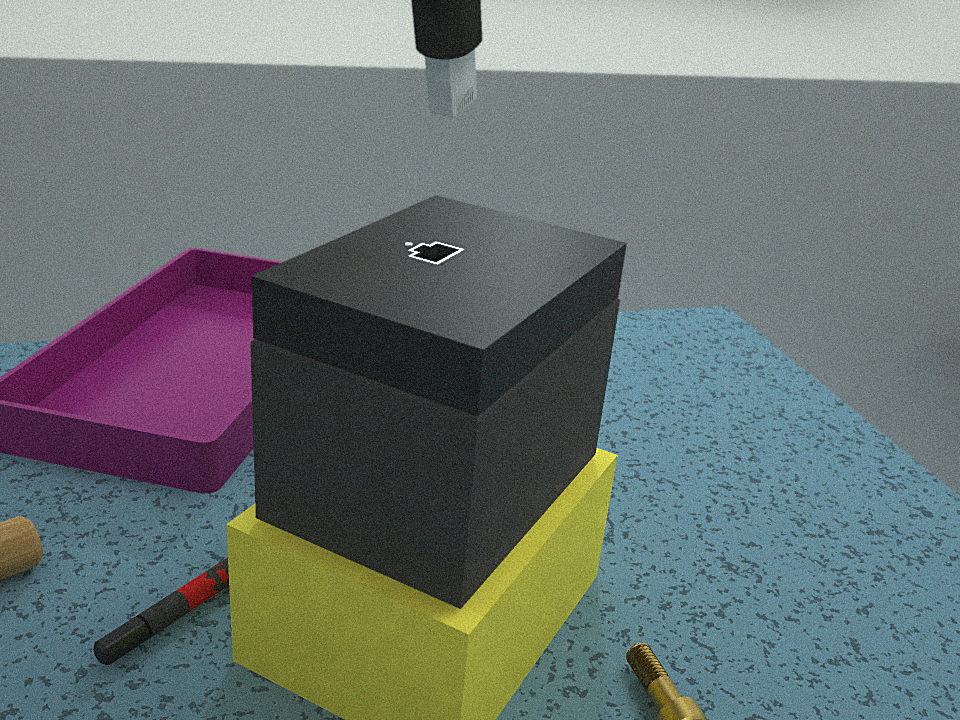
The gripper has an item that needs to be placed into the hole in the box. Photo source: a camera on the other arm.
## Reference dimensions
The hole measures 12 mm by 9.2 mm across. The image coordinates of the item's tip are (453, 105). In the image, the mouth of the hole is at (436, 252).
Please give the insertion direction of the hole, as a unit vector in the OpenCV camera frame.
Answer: [-0.08, 0.89, 0.45]
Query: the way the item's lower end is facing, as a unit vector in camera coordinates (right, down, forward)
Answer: [0.05, 0.75, 0.65]
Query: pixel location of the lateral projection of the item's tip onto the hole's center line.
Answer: (445, 107)
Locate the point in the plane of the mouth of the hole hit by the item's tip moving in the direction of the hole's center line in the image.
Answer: (443, 249)
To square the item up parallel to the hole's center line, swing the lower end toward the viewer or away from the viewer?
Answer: toward
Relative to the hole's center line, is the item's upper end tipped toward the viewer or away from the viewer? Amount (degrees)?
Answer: toward, 14 degrees
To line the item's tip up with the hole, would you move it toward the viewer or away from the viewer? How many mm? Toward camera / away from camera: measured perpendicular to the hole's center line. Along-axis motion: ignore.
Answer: toward, 3.1 mm
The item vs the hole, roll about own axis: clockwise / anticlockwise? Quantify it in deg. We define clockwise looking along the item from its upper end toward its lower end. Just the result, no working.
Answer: clockwise, 1 degree
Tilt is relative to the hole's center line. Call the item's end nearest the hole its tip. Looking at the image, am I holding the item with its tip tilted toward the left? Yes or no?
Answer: No
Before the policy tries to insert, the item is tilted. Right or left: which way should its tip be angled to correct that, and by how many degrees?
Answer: Left, 7 degrees
